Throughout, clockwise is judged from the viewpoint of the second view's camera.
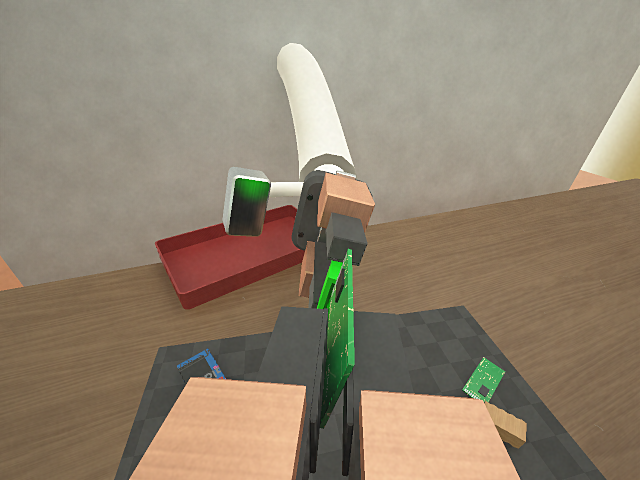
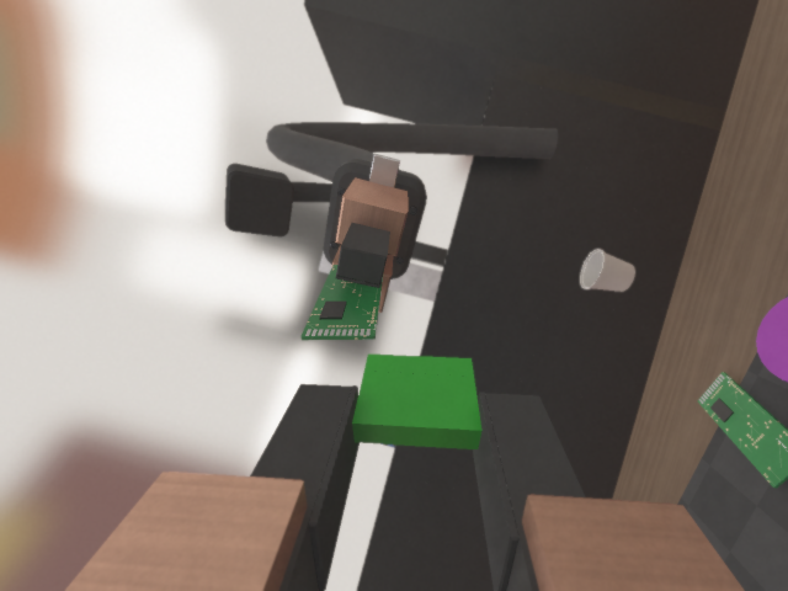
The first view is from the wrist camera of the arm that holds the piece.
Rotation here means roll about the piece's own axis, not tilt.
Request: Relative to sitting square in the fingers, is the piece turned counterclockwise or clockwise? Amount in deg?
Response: Counterclockwise, 15°
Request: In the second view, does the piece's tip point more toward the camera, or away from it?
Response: Toward
